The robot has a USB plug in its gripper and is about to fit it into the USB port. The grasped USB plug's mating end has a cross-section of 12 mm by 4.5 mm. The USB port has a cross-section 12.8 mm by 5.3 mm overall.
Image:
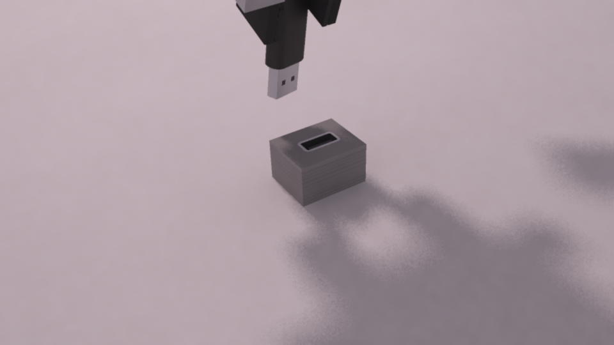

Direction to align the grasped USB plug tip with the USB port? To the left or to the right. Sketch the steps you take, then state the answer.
Tip at (282,93), USB port at (319,141)
Gap along the axis ≈ 12.4 mm
Pushed straight in, it lands at (284,122)
Its miss has a component of 34.0 px to the left
Scale that way ≈ 2.75 px/mm
Offset = 34.0 / 2.75 = 12.4 mm
Answer: Right
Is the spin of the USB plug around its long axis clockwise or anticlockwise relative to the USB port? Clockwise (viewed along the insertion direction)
Anticlockwise
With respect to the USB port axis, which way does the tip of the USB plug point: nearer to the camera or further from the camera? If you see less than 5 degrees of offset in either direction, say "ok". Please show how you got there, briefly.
Tip at (282,93)
30 mm back along its center line: (288,12)
If it were straight, that would be at (277,13)
The difference has a component of 1.6 px further from the camera
At about 1.11 px/mm, that's 1.6 / 1.11 = 1.4 mm
Its upper end leans asin(1.4 / 30) = 3° that way, so its tip points nearer to the camera
Answer: ok
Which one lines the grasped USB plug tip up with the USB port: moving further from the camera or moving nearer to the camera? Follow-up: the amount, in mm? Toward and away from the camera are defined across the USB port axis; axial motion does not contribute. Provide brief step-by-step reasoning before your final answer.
Tip at (282,93), USB port at (319,141)
Gap along the axis ≈ 12.4 mm
Pushed straight in, it lands at (284,122)
Its miss has a component of 20.8 px further from the camera
Scale that way ≈ 1.44 px/mm
Offset = 20.8 / 1.44 = 14.4 mm
Answer: 14.4 mm nearer
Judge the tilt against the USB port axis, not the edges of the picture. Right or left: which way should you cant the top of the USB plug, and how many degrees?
Left, 7 degrees
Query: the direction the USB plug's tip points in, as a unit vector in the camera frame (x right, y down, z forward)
[-0.09, 0.84, 0.53]
